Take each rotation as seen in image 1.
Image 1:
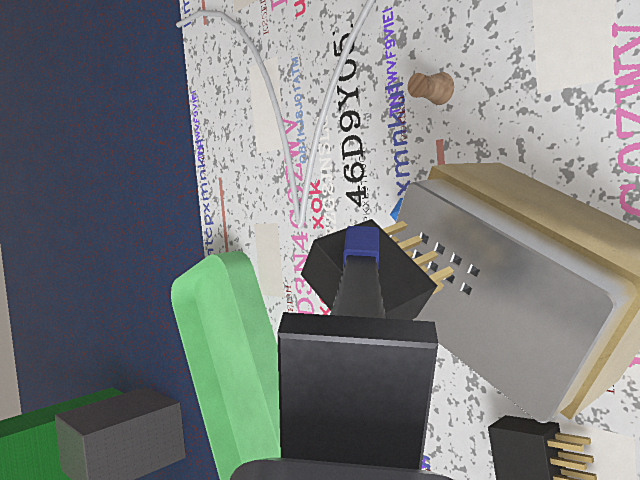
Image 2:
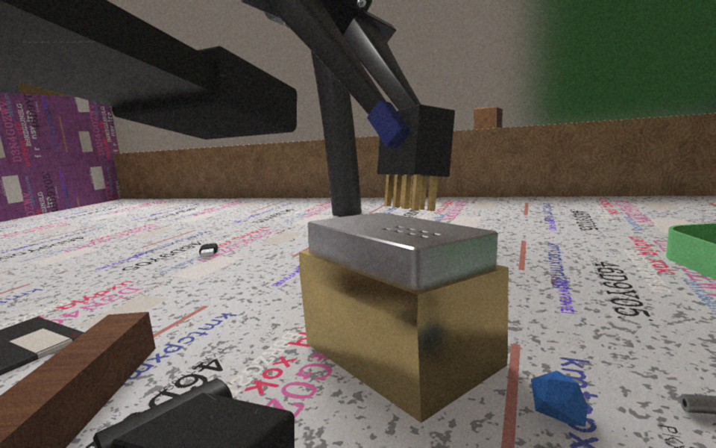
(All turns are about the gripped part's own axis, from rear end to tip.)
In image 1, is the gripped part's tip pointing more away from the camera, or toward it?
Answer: Away
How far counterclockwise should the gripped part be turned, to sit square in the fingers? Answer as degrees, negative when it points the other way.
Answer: 24
